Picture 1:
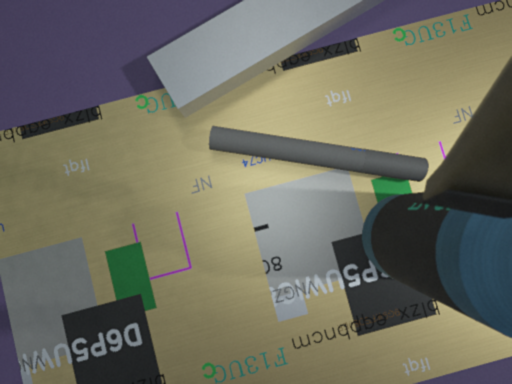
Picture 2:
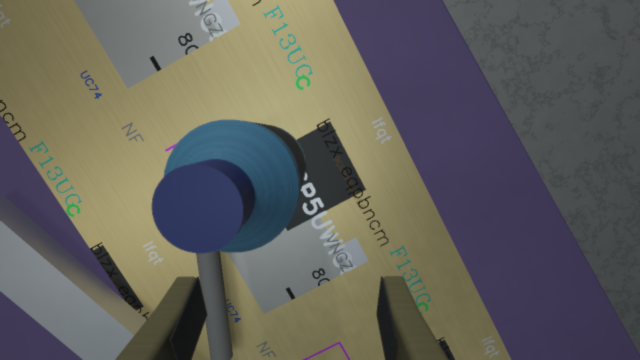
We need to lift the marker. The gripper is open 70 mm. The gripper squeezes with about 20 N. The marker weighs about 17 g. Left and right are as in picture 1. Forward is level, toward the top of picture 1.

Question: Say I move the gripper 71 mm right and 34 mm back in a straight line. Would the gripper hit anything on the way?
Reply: Yes
